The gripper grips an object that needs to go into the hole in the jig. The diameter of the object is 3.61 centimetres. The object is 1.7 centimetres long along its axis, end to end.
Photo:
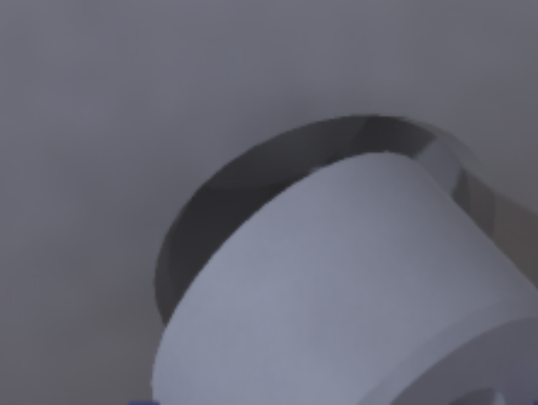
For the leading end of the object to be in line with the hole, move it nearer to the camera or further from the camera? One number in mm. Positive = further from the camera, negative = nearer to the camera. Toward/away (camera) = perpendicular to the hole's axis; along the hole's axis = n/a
5.8

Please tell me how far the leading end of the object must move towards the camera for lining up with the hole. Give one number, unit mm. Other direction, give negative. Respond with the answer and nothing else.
-5.8

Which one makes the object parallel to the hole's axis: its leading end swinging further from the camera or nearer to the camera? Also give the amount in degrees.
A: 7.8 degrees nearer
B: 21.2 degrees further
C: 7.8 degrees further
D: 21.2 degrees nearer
C

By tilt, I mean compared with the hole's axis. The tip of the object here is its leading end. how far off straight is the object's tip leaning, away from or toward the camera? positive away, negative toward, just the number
-7.8°

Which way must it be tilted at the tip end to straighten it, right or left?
right

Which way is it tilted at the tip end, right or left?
left

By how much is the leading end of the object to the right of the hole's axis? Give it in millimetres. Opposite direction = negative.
-4.2

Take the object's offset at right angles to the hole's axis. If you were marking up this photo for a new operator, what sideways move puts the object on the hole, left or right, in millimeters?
Right, 4.2 mm

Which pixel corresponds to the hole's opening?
[328, 254]

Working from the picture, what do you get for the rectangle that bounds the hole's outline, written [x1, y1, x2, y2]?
[173, 129, 479, 366]

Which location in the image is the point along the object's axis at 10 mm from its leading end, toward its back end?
[369, 391]

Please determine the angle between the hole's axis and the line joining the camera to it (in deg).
56.0 degrees

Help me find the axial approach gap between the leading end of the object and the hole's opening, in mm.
6.9 mm

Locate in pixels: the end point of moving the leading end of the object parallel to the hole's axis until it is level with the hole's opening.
[281, 235]

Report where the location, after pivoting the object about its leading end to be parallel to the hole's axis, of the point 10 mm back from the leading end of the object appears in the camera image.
[341, 400]
